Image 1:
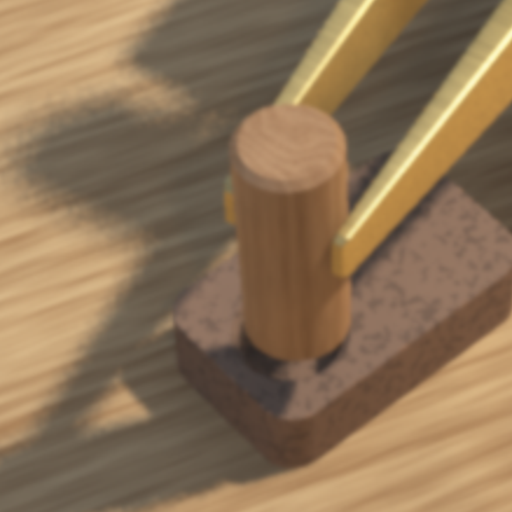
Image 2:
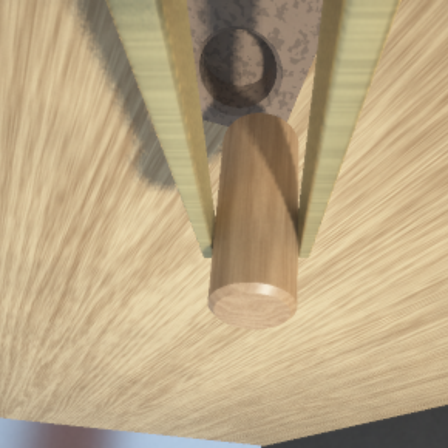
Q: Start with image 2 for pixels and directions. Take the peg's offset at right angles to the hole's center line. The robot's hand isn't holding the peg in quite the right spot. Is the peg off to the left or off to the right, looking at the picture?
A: It's off to the right.
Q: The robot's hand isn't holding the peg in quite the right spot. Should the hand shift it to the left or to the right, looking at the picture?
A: It should shift it to the left.
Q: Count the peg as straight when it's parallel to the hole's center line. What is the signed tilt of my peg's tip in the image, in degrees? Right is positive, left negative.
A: 2°
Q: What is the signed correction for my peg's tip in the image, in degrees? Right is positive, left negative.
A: -2°
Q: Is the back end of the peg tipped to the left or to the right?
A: left
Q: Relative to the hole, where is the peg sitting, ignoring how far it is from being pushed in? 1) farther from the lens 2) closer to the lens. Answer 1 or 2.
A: 1
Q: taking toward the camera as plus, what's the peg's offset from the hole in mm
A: -9.1 mm
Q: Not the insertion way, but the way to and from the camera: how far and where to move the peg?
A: 9.1 mm closer to the camera
